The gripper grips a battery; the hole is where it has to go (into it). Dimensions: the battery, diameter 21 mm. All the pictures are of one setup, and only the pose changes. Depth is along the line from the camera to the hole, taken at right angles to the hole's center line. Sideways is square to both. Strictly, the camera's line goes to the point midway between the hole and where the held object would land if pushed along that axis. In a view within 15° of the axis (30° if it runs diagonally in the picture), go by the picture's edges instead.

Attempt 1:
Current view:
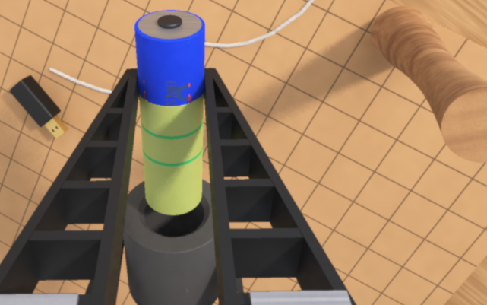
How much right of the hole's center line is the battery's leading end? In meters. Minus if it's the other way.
0.0000
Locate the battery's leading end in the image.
[173, 194]
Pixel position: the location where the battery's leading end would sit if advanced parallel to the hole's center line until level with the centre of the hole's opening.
[174, 209]

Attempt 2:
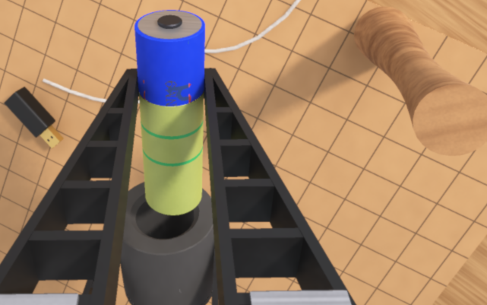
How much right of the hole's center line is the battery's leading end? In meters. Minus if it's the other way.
0.0039
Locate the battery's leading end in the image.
[173, 194]
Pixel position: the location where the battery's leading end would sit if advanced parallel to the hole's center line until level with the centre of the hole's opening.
[175, 218]

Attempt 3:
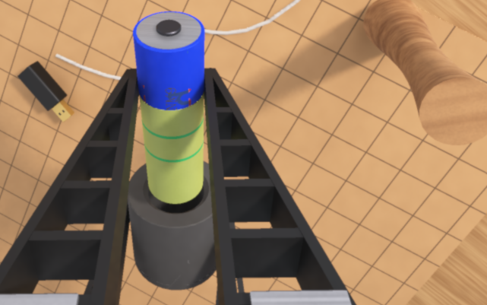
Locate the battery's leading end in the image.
[175, 181]
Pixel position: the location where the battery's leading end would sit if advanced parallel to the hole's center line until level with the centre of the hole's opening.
[176, 203]

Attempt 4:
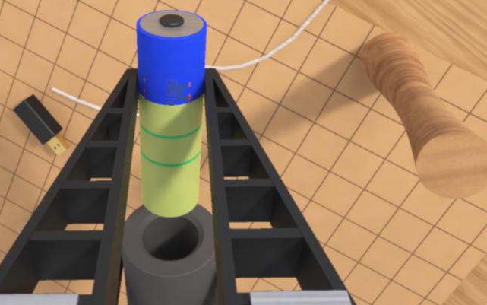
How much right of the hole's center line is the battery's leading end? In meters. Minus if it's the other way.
0.0003
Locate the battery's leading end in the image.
[170, 196]
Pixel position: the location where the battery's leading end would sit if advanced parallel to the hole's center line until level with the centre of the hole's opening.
[171, 241]

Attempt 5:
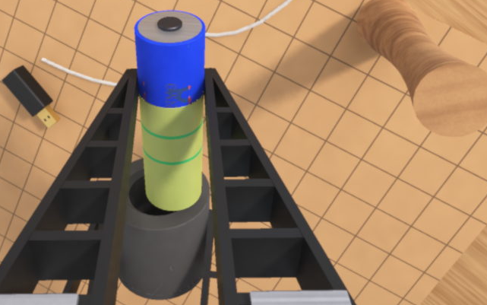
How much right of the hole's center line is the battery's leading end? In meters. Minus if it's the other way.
0.0058
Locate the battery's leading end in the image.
[173, 189]
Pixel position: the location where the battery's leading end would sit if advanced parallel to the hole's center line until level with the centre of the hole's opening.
[173, 197]

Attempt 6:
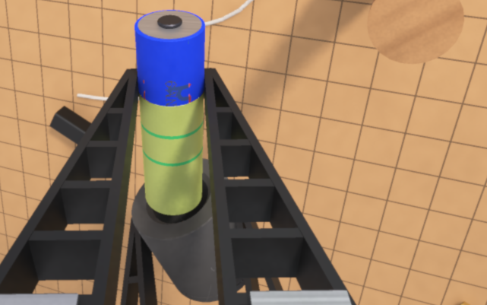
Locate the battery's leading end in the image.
[173, 194]
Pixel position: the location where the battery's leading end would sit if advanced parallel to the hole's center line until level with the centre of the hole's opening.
[179, 204]
